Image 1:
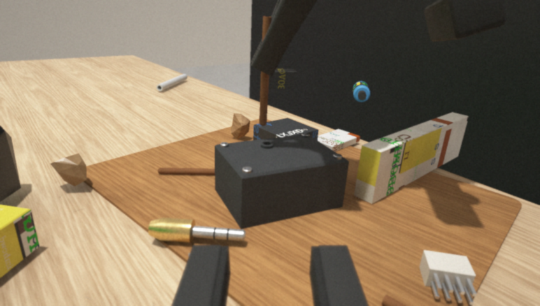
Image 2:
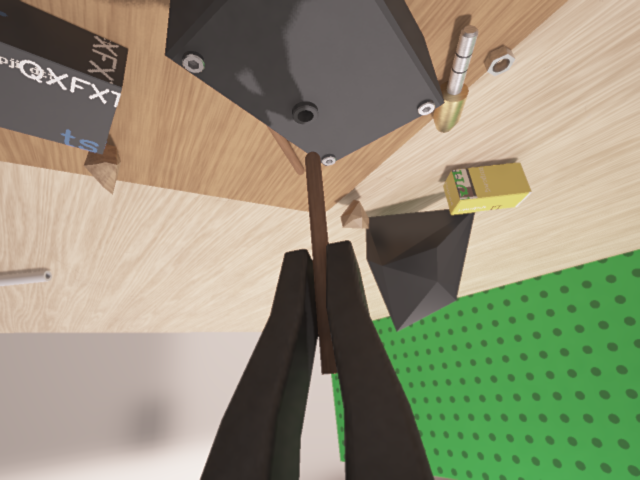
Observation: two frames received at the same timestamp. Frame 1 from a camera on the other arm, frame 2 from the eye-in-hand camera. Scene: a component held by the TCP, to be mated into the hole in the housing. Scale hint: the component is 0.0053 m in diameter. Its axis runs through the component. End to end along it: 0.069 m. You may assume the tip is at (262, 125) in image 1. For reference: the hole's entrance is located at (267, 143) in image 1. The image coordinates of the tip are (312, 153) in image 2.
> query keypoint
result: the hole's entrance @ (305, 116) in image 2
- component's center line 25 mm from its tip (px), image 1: (264, 88)
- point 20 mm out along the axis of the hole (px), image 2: (310, 165)
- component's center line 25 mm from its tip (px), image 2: (318, 220)
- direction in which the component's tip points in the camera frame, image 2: [-0.08, -0.92, 0.37]
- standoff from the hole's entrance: 0.013 m
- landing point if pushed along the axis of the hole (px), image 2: (308, 123)
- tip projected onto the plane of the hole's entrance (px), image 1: (262, 143)

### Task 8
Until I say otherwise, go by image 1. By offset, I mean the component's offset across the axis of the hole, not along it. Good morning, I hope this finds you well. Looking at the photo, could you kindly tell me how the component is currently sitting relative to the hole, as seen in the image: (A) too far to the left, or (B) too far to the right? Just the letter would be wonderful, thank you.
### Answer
A

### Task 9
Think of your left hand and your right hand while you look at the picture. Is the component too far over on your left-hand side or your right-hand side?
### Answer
It's too far over on the left-hand side.

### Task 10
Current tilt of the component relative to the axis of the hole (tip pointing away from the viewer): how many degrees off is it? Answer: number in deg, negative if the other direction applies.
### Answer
-1.2

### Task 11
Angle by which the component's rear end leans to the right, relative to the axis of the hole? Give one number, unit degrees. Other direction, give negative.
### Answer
0.0

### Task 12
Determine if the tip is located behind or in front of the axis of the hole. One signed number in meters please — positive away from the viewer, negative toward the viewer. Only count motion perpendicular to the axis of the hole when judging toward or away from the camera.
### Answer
0.000

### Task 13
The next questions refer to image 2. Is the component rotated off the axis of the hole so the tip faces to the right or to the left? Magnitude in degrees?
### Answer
1.2° right
